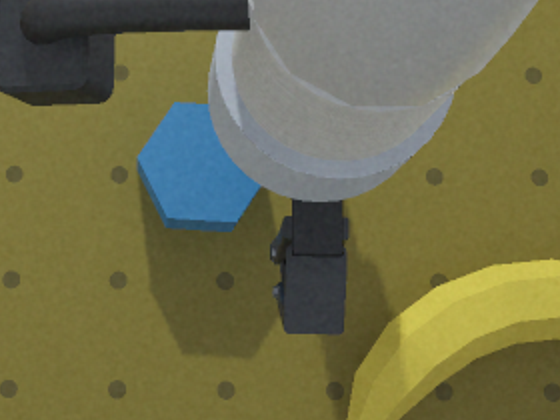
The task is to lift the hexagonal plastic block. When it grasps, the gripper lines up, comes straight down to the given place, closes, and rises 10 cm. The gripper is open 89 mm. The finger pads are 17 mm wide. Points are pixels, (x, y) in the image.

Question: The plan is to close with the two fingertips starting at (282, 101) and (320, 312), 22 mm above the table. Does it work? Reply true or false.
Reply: false
